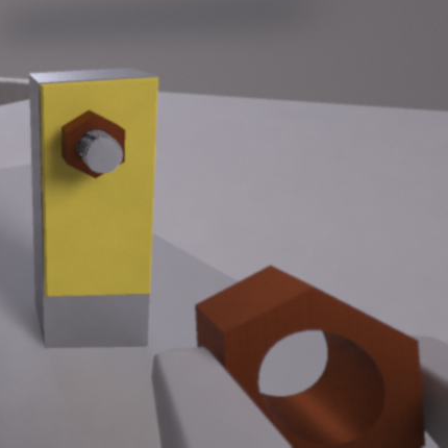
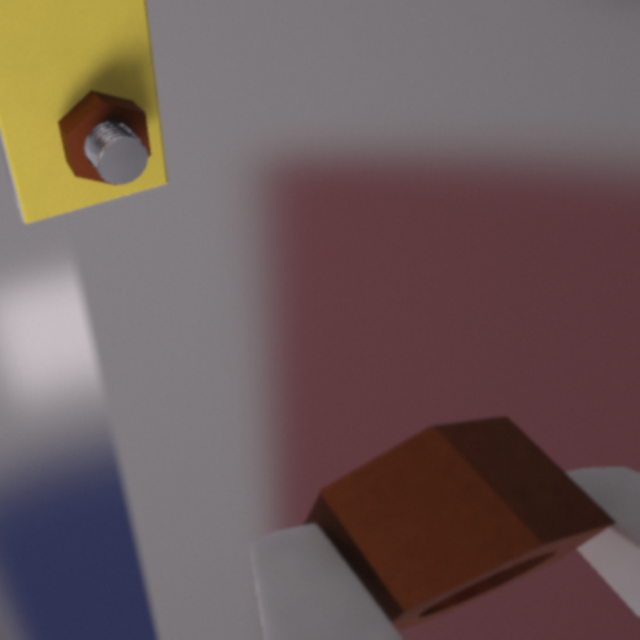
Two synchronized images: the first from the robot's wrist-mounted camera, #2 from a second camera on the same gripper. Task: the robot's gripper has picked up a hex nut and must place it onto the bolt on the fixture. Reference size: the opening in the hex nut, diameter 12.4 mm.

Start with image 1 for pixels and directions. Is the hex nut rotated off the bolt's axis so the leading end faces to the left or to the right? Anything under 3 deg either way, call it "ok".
Right
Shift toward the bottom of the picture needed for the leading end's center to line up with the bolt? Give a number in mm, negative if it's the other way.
-1.9
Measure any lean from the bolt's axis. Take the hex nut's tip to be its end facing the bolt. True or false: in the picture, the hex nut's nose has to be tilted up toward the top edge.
True
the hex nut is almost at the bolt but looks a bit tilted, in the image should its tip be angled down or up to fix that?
its tip should be angled up.
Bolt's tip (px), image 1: [104, 156]
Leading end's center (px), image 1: [274, 348]
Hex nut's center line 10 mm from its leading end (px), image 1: [319, 386]
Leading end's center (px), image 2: [395, 475]
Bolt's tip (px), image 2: [123, 162]
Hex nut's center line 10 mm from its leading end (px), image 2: [483, 583]
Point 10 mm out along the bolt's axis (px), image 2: [138, 180]
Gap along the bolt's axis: 85.8 mm
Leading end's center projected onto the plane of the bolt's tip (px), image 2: [124, 153]
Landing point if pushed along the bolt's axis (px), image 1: [102, 162]
